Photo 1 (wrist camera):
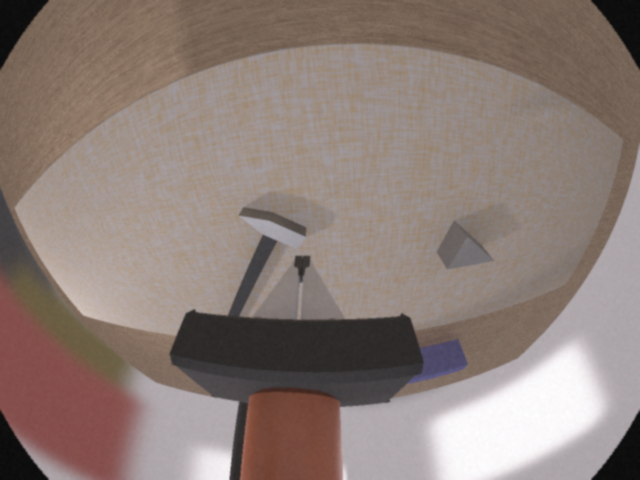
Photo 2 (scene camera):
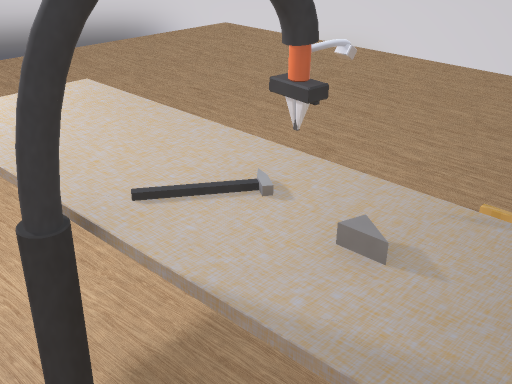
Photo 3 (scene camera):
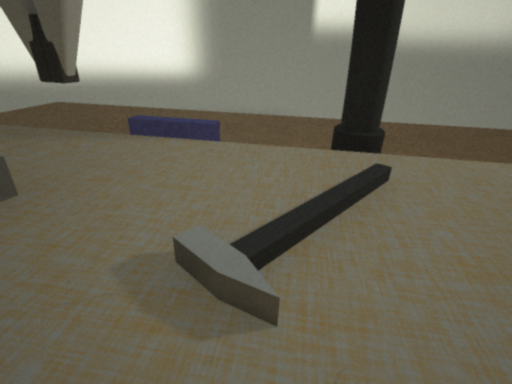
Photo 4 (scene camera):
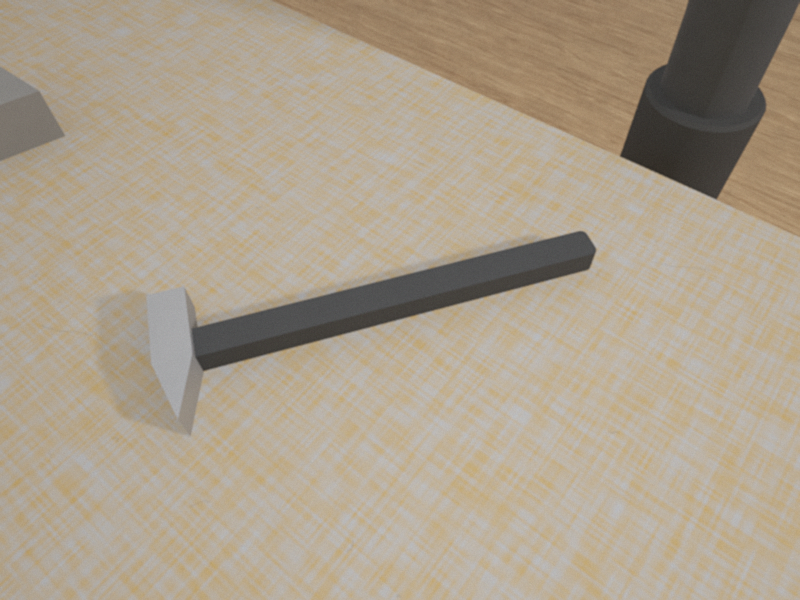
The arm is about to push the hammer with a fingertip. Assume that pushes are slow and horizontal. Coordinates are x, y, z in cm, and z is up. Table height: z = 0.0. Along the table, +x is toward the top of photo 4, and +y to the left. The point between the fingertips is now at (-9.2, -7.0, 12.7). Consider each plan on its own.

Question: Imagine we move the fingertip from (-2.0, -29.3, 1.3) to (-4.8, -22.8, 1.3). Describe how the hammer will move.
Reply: It slides along with almost no turn.

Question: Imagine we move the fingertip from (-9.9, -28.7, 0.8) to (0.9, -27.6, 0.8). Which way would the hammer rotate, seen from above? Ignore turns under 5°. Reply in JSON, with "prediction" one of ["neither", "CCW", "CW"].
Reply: {"prediction": "CCW"}

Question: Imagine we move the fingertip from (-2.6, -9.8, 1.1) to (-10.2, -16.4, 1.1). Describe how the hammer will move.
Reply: It slides, and turns counterclockwise by about 15° (seen from above).

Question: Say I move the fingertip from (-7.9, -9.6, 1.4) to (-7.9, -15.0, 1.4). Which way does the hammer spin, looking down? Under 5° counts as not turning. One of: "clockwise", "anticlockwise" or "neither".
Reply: neither
